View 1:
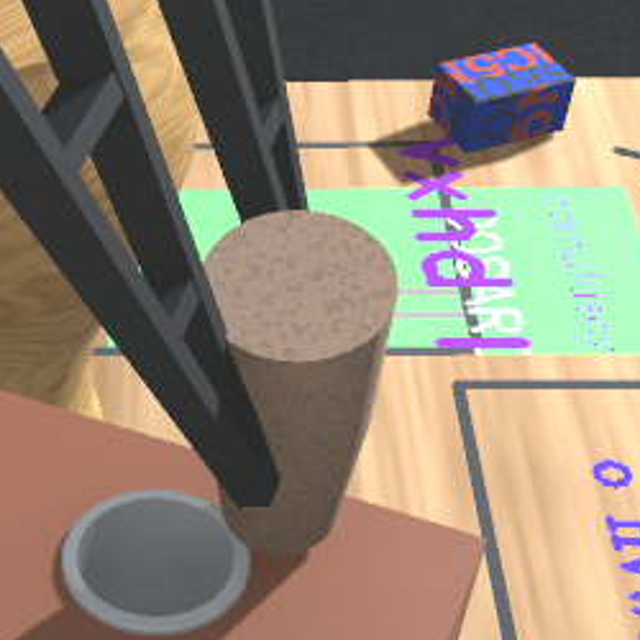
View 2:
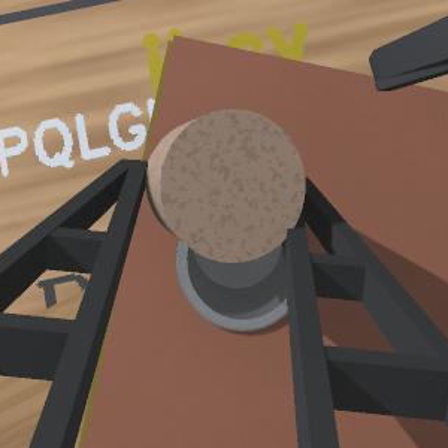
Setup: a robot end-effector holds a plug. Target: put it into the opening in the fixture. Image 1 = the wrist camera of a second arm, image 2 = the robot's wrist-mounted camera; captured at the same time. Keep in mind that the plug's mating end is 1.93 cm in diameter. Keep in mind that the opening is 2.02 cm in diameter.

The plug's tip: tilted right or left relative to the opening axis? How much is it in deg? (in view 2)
left, 11 degrees
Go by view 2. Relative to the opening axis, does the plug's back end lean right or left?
right
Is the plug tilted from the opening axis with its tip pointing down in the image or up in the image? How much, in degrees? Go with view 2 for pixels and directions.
0 degrees
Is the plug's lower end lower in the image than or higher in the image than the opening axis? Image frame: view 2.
higher
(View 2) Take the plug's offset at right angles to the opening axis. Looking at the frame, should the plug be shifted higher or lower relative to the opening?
Lower
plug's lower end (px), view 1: (279, 505)
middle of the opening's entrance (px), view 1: (155, 555)
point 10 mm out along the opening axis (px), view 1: (156, 501)
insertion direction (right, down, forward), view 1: [0.04, 0.64, 0.77]
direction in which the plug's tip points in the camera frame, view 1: [0.09, 0.49, 0.87]
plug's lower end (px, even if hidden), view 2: (184, 178)
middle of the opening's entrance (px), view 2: (242, 259)
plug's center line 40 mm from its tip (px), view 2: (230, 183)
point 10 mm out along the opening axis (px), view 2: (244, 265)
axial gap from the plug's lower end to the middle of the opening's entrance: 1.6 mm
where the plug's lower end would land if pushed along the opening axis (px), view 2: (185, 178)
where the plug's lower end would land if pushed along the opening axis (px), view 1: (278, 513)
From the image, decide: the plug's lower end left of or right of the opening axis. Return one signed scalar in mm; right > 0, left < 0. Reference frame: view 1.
15.5
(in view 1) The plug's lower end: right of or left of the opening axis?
right
